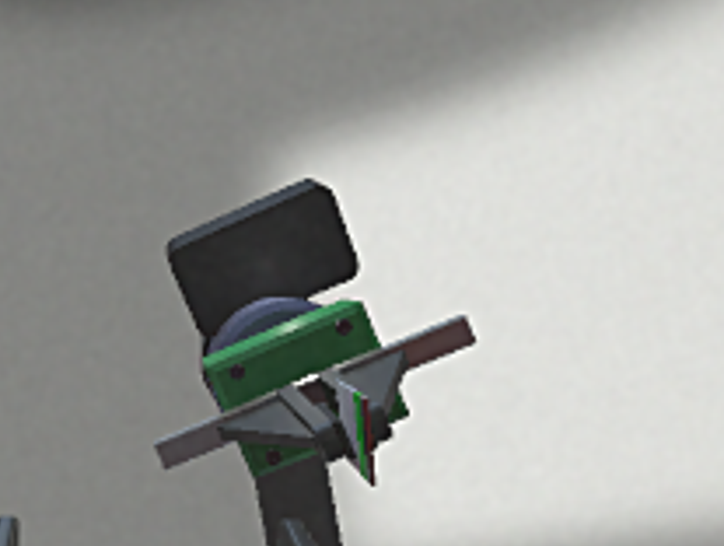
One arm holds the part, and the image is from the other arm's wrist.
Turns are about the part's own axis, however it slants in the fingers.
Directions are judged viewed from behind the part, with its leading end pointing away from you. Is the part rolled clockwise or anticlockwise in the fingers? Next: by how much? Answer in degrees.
17° anticlockwise
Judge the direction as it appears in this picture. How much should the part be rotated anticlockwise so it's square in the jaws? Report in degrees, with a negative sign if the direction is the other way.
17
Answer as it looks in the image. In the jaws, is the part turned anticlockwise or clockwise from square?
Clockwise
